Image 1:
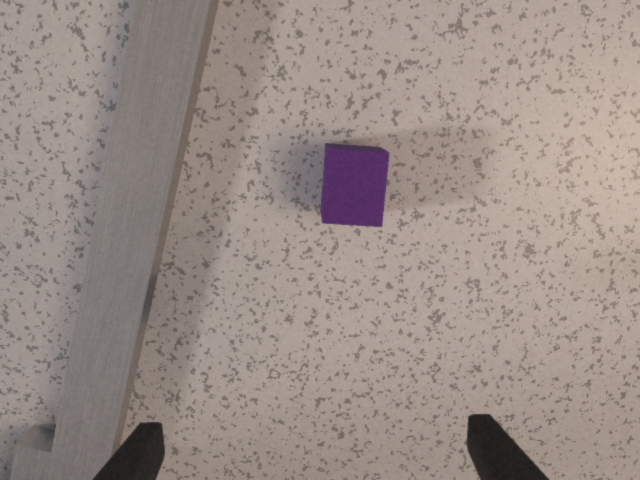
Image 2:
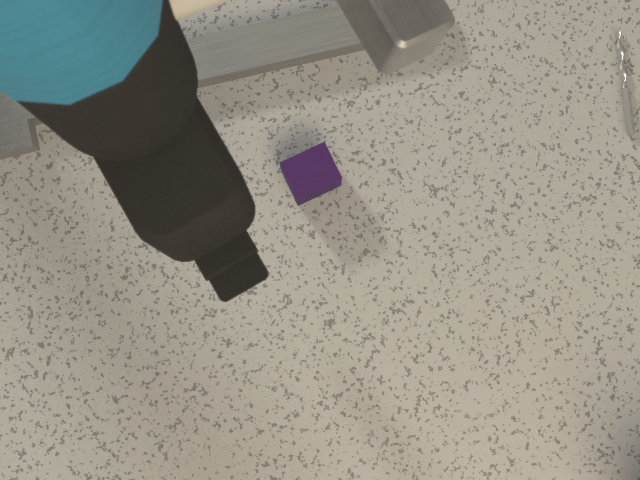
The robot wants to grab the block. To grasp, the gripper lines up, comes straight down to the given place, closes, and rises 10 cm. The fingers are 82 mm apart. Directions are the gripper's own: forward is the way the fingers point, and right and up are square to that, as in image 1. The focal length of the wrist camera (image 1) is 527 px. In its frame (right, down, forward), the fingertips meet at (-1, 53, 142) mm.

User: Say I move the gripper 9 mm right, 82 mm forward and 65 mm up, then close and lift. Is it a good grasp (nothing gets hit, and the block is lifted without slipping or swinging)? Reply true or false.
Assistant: true

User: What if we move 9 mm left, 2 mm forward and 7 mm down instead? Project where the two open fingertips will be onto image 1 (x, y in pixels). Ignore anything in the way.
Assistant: (134, 457) and (430, 449)

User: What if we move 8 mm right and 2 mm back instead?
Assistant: (191, 441) and (498, 433)
